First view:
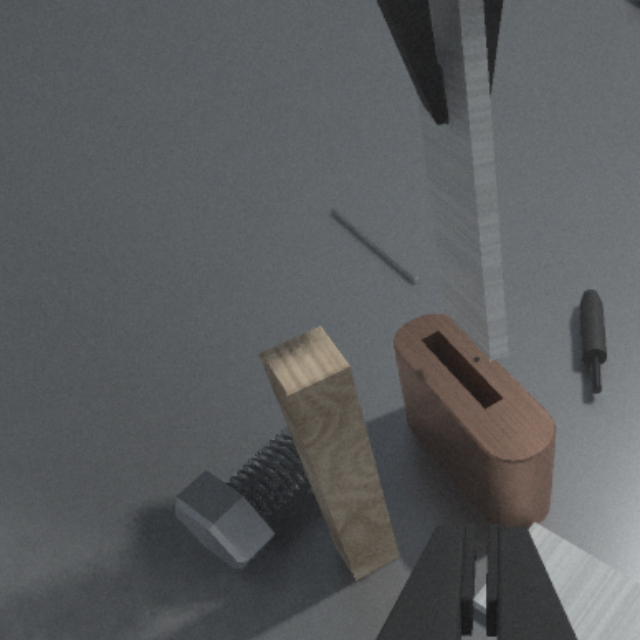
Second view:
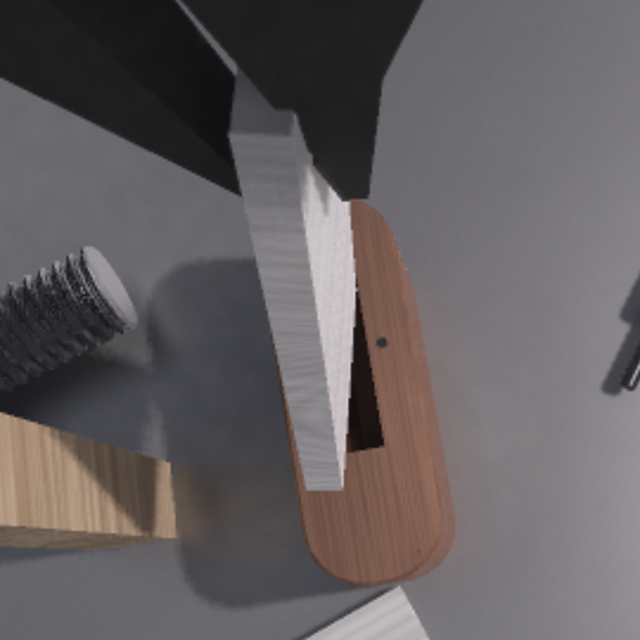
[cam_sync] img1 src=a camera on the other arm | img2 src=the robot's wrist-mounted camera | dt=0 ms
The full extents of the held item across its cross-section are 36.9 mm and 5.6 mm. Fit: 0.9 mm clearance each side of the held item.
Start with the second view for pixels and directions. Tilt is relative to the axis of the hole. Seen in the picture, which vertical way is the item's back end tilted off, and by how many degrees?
Up, 17°
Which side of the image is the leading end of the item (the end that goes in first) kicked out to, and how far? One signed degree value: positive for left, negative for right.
4°
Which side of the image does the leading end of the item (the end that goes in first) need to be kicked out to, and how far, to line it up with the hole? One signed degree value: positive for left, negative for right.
-4°
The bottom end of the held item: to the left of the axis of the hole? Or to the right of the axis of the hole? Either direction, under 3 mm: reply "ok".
ok
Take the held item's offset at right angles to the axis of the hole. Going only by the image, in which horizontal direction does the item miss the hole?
Rightward
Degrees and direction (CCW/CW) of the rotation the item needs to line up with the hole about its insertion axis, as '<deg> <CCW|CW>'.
11 CCW
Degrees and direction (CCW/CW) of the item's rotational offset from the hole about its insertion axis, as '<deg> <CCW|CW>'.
11 CW
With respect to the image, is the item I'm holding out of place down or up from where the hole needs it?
down
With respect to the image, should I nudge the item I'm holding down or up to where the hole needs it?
up
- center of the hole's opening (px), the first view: (460,368)
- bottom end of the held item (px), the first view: (474,332)
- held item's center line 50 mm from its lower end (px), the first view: (457,160)
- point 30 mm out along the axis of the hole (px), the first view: (455,301)
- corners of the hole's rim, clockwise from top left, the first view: (420,339), (438,330), (503,398), (485,409)
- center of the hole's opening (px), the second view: (347,348)
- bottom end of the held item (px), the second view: (332,386)
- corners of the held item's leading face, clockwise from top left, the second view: (322,288), (356,290), (342,491), (306,490)
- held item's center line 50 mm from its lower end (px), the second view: (309,218)
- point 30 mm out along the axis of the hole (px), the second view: (322,316)
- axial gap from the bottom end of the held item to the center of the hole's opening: 26.0 mm
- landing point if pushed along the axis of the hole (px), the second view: (353,406)
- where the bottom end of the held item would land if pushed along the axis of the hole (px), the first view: (477,389)
